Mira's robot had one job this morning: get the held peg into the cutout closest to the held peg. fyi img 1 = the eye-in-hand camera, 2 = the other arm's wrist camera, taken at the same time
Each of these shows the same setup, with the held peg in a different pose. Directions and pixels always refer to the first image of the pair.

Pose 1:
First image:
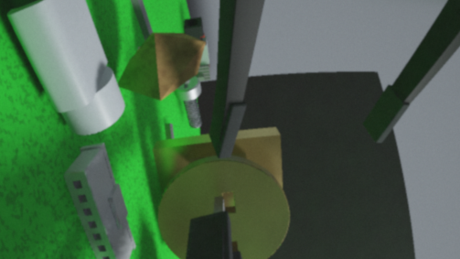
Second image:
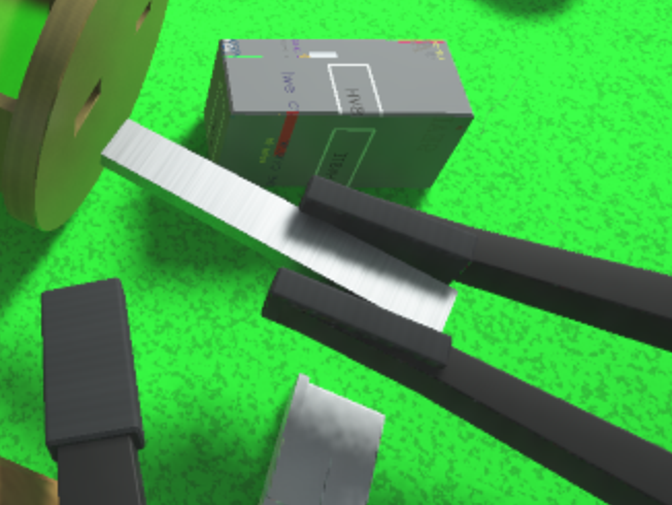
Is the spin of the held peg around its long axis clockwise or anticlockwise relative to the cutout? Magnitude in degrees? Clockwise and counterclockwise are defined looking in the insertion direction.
0 degrees
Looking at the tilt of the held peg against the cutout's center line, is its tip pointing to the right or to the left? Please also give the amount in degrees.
0 degrees
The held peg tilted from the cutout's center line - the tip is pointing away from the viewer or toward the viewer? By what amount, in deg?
7 degrees away
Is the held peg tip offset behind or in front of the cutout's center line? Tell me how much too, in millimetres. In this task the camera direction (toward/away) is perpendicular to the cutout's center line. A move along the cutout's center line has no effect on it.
2.3 mm in front
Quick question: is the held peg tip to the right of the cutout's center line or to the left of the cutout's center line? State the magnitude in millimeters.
4.5 mm left
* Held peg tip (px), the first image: (220, 206)
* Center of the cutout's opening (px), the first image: (229, 203)
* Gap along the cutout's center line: 7.0 mm

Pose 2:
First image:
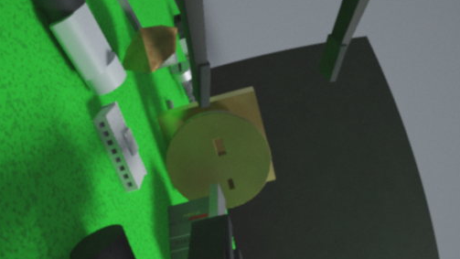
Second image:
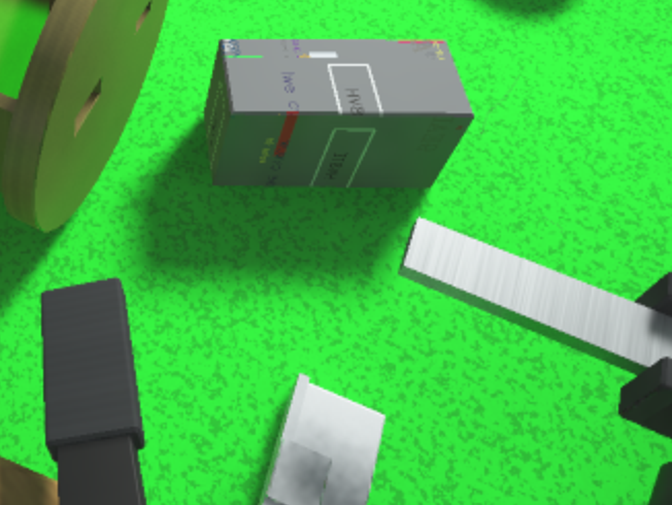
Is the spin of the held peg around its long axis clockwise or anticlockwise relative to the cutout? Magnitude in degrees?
4 degrees anticlockwise
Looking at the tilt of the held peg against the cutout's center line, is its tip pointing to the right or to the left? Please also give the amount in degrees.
0 degrees
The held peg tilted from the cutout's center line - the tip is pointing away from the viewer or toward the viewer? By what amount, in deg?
0 degrees
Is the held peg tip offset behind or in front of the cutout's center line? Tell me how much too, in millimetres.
1.0 mm in front
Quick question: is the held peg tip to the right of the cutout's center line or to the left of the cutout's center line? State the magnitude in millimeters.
1.3 mm left
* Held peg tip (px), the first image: (217, 192)
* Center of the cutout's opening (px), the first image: (219, 147)
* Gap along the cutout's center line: 62.4 mm

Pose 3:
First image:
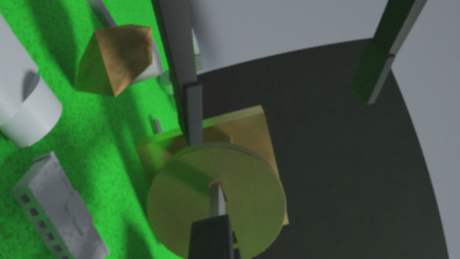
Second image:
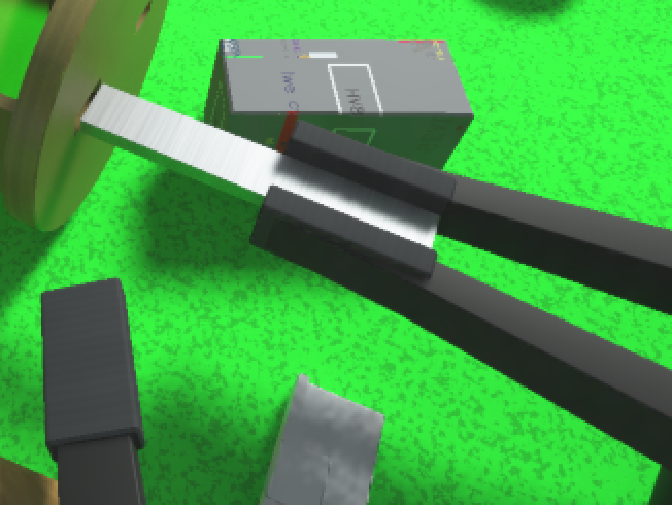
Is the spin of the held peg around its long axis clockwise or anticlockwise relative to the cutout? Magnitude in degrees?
0 degrees
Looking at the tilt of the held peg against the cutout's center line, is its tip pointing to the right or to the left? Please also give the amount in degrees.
0 degrees
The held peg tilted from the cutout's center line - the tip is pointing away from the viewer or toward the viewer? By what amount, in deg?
0 degrees
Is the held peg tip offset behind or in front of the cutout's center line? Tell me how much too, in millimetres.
0.0 mm
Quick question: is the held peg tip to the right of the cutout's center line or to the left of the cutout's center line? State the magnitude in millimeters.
0.0 mm
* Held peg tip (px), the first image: (217, 192)
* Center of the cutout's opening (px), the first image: (217, 192)
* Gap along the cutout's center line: 0.7 mm
